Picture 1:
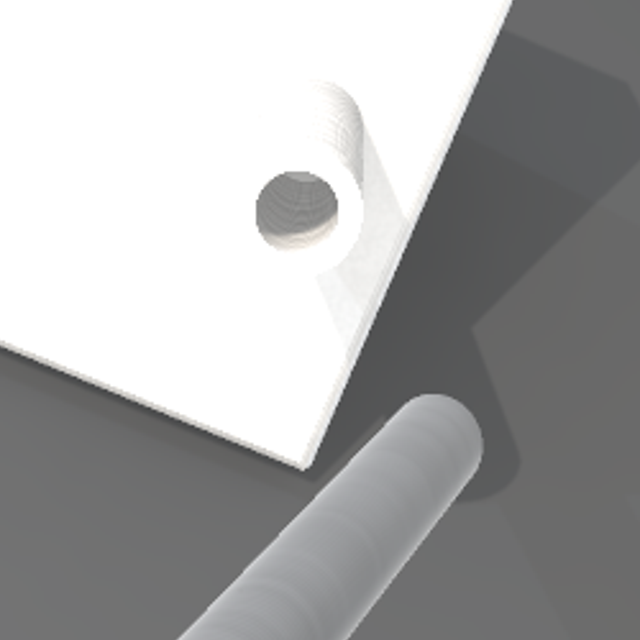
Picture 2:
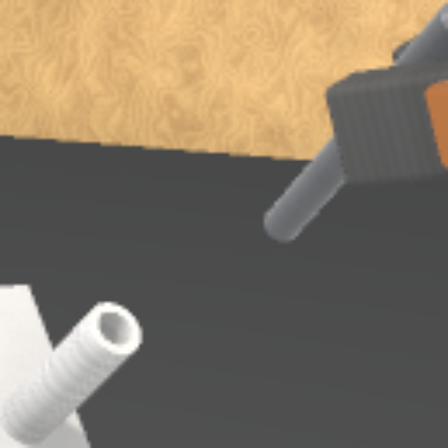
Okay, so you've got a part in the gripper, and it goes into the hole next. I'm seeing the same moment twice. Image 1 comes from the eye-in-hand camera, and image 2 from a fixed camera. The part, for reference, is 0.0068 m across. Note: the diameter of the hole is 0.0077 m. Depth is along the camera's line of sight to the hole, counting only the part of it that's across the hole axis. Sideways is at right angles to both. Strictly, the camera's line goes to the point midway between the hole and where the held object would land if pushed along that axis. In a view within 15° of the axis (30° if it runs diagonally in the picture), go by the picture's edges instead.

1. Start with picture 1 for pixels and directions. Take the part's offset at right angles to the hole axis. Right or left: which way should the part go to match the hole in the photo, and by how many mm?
Left, 11.5 mm

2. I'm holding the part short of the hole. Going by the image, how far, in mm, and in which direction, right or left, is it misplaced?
11.5 mm, right

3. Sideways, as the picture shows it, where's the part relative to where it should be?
Too far right

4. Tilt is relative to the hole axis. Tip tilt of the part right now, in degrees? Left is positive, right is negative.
-18°

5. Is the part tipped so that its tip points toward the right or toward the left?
Its tip points toward the right.

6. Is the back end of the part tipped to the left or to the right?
left

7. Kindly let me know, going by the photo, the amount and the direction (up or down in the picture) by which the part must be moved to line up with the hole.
Up, 7.2 mm
